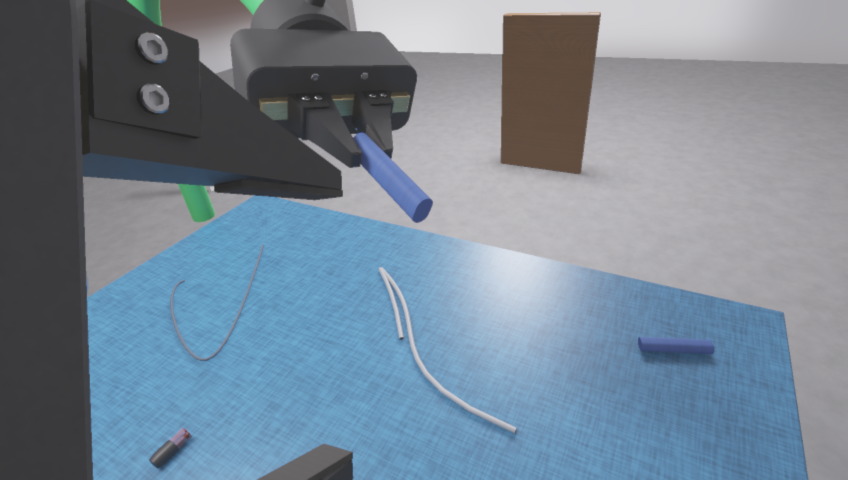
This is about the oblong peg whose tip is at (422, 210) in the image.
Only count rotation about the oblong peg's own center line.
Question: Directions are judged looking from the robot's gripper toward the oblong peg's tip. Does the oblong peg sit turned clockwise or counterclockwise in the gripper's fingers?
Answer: counterclockwise

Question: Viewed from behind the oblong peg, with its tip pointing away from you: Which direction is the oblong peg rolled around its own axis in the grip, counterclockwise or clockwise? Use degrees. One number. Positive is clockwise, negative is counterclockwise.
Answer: -13
